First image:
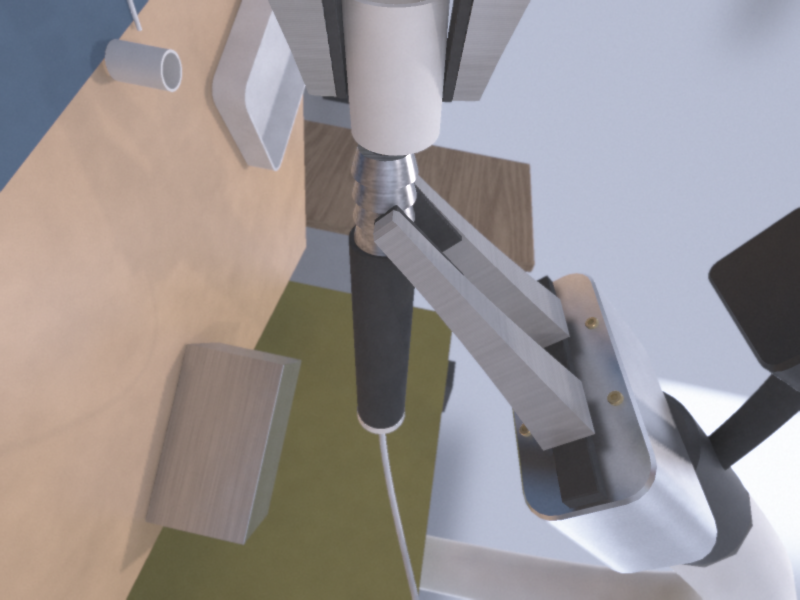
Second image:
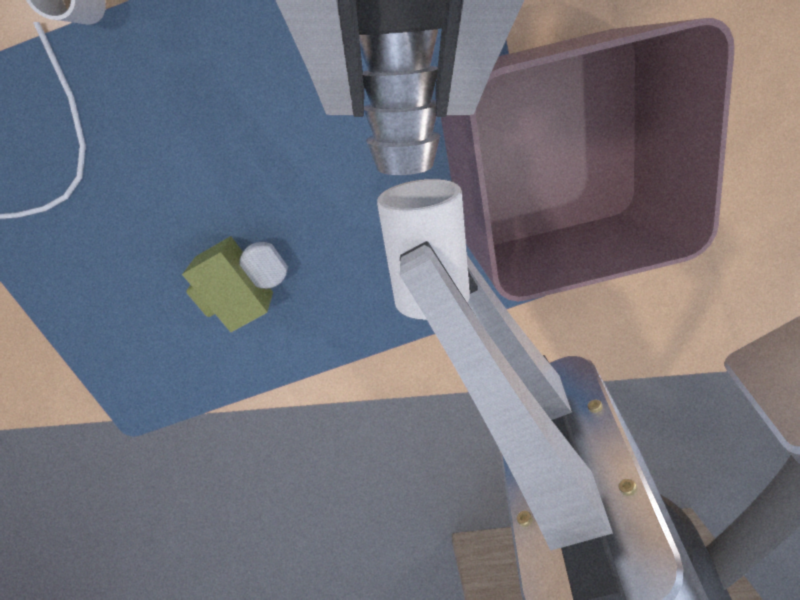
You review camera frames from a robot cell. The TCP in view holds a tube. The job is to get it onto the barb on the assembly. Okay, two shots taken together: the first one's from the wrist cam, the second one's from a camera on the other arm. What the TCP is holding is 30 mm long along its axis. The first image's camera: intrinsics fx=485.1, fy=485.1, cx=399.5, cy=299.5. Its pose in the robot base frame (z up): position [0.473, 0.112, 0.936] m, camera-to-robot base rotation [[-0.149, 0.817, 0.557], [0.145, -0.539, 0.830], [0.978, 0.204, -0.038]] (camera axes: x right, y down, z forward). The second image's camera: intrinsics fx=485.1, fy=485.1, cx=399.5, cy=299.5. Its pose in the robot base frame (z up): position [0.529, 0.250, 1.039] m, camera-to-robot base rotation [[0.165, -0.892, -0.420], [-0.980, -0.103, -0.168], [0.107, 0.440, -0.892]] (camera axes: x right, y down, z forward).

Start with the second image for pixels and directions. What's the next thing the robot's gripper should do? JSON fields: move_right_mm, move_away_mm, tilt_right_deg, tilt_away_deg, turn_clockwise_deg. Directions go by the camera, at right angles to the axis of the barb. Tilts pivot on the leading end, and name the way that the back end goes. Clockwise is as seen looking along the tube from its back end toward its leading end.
{"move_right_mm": -3.0, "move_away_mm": 2.6, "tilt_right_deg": -4, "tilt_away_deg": -1, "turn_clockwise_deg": 0}
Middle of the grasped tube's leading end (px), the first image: (395, 130)
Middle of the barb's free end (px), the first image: (385, 146)
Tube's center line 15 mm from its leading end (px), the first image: (395, 66)
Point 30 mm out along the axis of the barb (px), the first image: (387, 11)
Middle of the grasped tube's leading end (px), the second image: (418, 193)
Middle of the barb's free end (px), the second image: (404, 166)
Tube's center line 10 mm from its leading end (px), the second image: (423, 231)
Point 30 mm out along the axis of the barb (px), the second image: (411, 276)
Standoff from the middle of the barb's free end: 6.1 mm
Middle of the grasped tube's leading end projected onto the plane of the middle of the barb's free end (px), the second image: (417, 168)
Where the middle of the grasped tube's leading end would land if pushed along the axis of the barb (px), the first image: (394, 153)
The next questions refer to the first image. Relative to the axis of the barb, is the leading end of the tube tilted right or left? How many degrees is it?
2 deg right
